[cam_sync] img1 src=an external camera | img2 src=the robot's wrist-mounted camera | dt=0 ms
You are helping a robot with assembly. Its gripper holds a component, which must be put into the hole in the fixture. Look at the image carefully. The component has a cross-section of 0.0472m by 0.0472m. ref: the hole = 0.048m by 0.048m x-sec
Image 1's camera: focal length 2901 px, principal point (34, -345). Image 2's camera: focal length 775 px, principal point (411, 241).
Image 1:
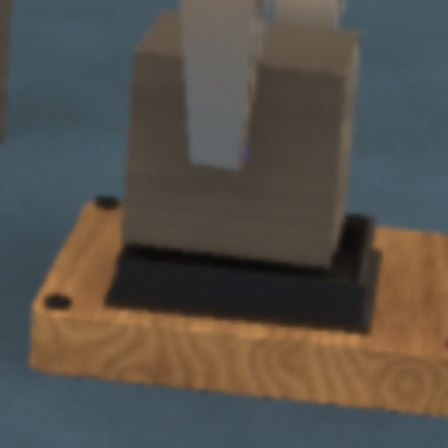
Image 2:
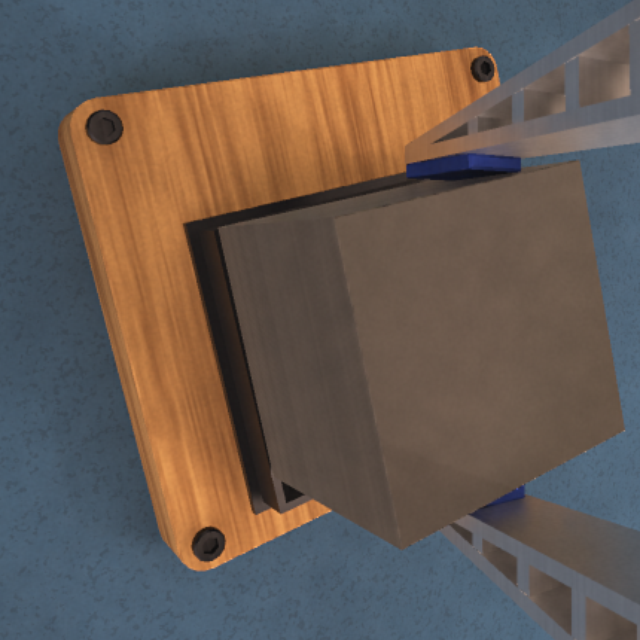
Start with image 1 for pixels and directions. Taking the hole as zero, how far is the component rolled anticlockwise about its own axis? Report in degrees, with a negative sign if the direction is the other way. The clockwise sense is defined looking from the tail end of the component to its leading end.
-1
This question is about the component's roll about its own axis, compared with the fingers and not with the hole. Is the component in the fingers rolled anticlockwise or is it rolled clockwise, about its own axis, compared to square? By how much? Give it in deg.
13 degrees anticlockwise
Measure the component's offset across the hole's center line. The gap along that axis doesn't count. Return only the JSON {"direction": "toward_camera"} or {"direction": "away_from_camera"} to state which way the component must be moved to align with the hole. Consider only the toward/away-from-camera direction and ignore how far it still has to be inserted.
{"direction": "toward_camera"}
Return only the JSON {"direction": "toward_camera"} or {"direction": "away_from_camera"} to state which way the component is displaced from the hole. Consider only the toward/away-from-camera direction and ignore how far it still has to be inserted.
{"direction": "away_from_camera"}
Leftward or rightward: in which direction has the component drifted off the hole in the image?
Leftward
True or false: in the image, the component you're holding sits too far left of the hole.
True
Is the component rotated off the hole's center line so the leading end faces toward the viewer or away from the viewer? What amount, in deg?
1 degree toward
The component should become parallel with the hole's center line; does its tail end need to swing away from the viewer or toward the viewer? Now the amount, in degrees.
1 degree toward
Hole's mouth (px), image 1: (250, 237)
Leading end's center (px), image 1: (235, 226)
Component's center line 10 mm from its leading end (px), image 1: (239, 184)
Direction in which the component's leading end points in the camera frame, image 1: [-0.07, 0.99, 0.08]
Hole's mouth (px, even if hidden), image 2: (373, 331)
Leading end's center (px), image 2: (355, 318)
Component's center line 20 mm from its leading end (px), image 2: (411, 326)
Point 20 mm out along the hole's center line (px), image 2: (429, 342)
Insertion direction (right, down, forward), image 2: [-0.55, 0.00, 0.84]
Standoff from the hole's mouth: 1 mm
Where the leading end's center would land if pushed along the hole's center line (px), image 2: (353, 318)
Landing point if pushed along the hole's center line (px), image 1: (235, 230)
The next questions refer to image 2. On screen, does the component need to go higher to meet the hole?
No
